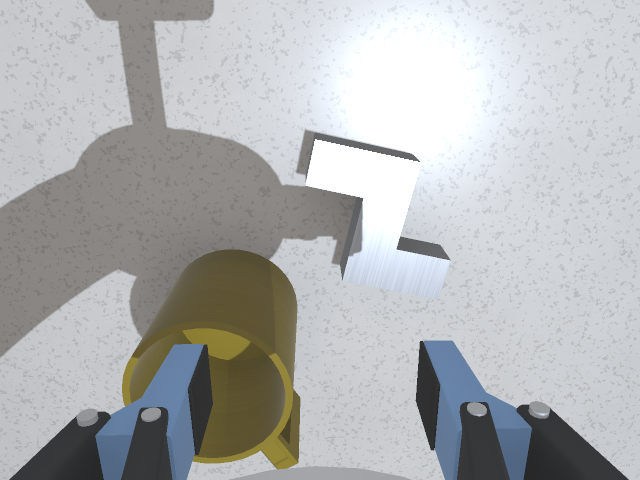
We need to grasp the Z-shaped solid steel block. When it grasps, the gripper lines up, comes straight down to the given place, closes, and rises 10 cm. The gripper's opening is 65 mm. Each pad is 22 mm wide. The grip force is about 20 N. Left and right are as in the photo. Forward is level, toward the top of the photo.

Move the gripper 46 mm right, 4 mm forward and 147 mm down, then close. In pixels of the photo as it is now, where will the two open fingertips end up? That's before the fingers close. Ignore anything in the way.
(336, 219) and (446, 218)

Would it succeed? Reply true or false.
true
